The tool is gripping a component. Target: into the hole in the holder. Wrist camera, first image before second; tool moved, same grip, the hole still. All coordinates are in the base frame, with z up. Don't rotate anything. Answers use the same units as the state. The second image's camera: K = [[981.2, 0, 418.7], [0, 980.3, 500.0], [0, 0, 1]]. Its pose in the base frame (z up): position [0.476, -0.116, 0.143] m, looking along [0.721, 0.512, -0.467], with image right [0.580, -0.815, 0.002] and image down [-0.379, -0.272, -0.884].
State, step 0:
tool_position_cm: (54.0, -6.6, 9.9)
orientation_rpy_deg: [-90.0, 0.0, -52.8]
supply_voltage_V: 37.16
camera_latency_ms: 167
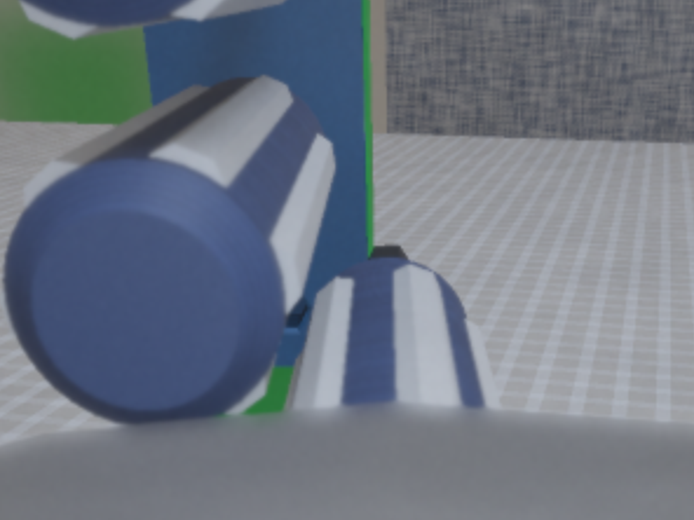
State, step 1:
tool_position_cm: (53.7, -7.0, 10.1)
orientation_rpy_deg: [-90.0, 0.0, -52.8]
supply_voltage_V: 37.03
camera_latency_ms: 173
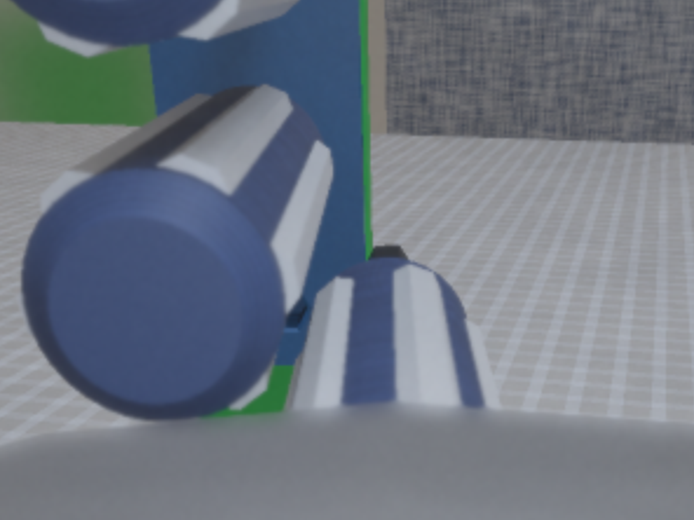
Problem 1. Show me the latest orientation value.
[-90.0, 0.0, -52.8]
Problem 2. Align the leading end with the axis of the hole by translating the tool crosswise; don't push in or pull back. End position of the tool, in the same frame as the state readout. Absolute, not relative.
(52.5, -5.5, 8.9)
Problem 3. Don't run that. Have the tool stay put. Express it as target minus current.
(0.0, 0.0, 0.0)
